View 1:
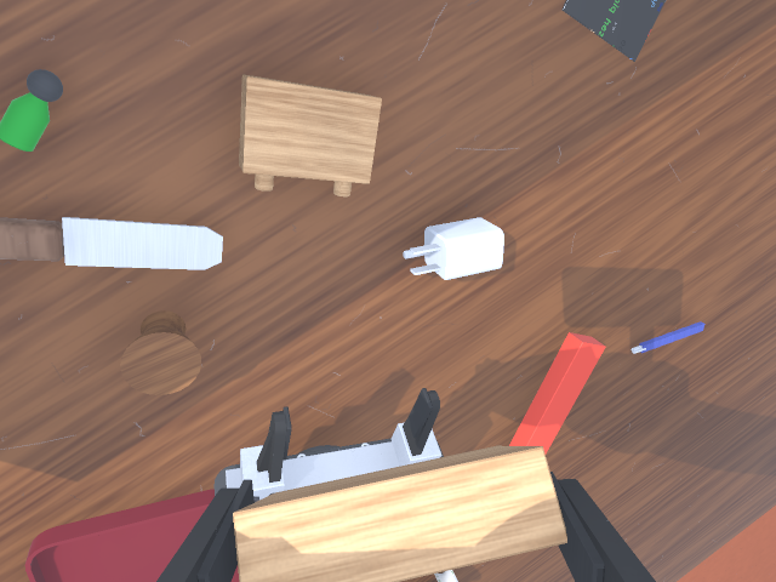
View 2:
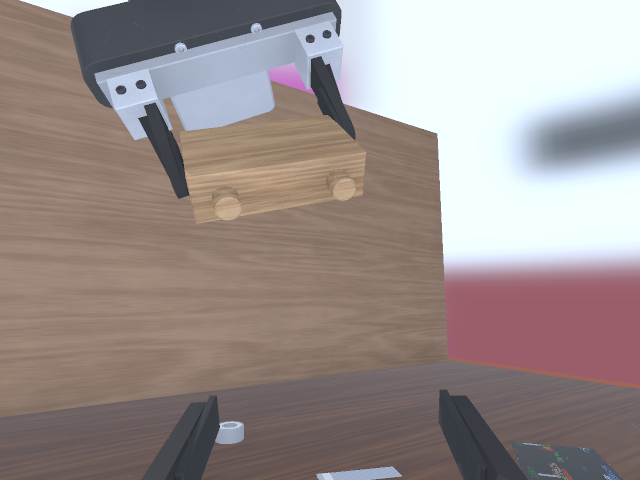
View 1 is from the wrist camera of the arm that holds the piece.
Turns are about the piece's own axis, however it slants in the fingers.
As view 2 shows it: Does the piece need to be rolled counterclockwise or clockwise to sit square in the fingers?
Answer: counterclockwise
